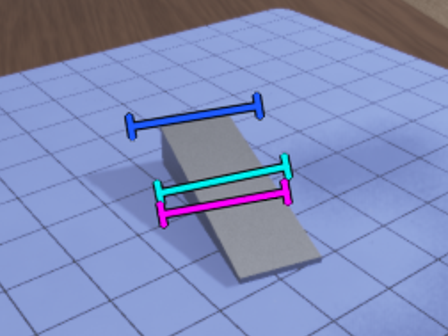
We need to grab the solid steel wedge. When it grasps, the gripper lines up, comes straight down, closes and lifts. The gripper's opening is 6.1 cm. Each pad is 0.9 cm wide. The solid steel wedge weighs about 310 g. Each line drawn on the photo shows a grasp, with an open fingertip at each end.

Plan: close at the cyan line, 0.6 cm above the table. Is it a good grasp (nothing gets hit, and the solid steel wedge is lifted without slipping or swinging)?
Yes.
